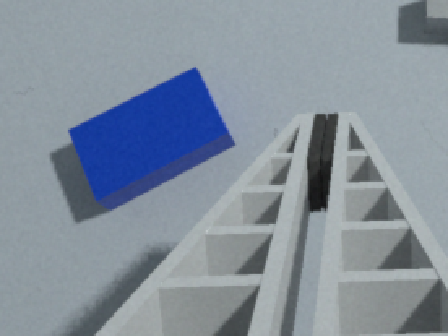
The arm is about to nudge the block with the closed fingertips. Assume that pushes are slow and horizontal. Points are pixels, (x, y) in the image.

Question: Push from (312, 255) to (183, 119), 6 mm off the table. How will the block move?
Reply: It slides, and turns counterclockwise by about 35° (seen from above).
